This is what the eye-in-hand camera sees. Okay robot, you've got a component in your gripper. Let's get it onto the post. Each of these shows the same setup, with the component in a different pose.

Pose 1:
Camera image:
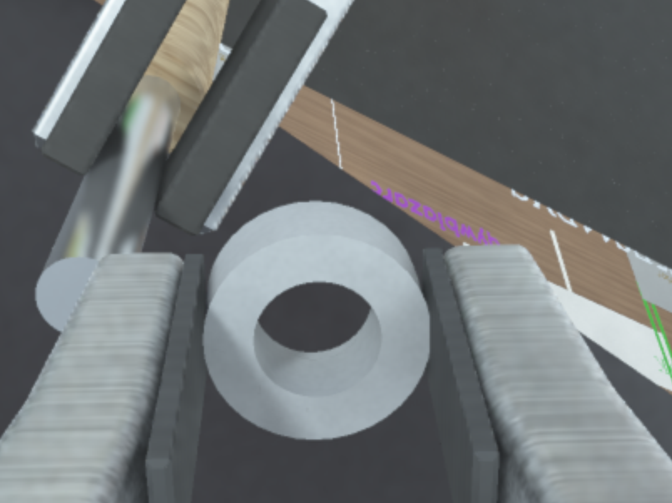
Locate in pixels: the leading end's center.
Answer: [312, 299]

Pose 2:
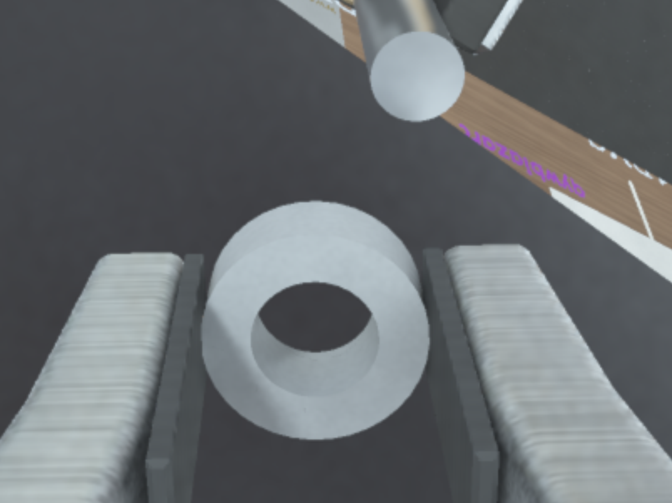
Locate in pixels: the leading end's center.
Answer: [315, 299]

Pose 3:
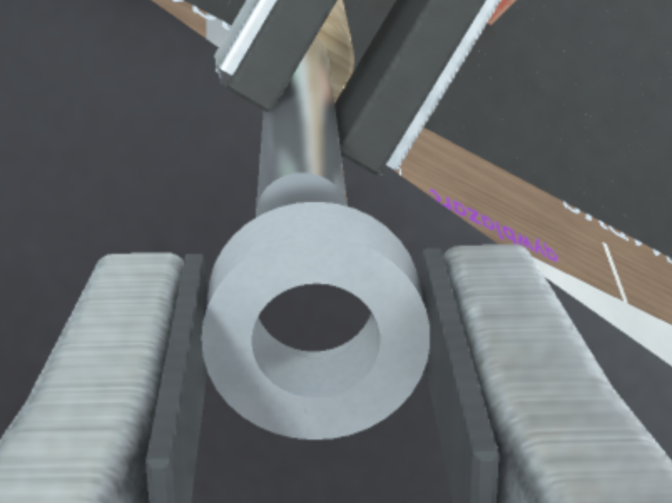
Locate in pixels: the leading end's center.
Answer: [314, 299]
